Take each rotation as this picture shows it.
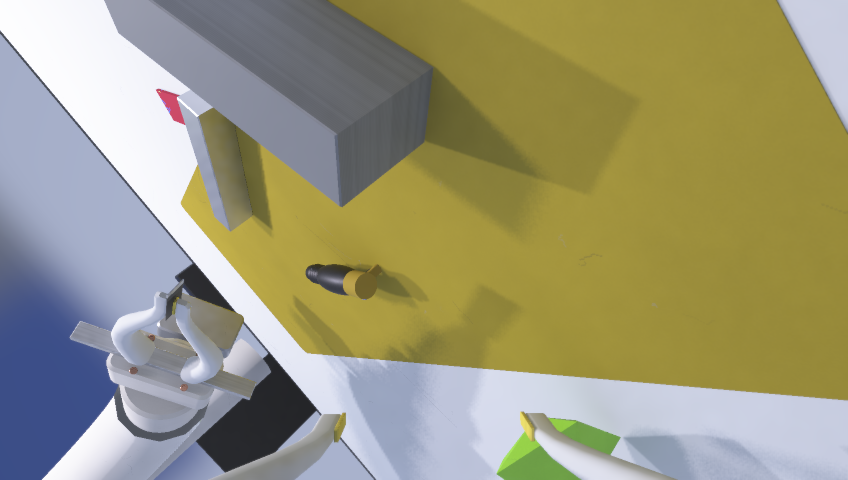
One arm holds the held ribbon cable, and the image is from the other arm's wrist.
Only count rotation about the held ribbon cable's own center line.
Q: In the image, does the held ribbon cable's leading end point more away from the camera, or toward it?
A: toward

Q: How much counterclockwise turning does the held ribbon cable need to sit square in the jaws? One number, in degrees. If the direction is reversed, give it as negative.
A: 16
